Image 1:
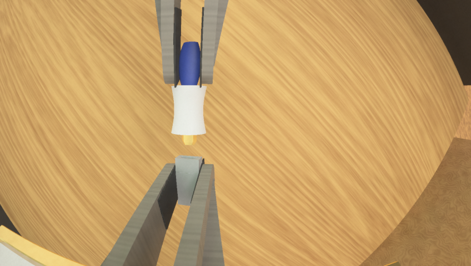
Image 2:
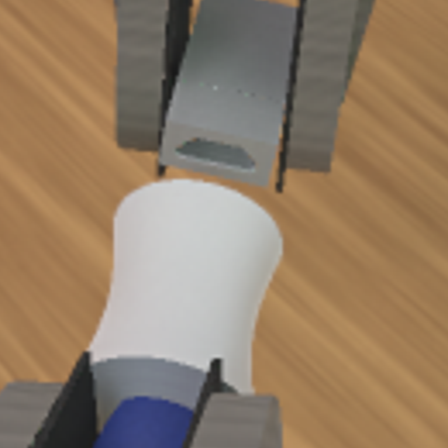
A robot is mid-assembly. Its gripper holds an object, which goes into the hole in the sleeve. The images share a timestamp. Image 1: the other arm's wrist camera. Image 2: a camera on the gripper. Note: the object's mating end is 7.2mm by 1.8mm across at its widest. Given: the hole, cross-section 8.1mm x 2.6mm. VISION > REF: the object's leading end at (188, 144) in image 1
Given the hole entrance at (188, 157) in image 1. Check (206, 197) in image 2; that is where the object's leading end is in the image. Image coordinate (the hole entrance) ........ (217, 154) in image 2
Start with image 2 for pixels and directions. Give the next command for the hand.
It's lined up and straight, so guide it straight in.
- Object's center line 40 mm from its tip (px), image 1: (190, 57)
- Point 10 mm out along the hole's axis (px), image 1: (188, 136)
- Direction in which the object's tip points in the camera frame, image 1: [-0.03, 0.99, 0.15]
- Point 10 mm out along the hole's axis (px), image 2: (201, 223)
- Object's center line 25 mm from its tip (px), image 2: (163, 398)
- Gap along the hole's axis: 6.0 mm
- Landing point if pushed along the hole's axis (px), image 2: (216, 156)
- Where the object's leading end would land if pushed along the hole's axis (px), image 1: (189, 157)

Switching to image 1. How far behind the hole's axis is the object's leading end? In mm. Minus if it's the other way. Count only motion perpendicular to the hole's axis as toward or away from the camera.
0.3
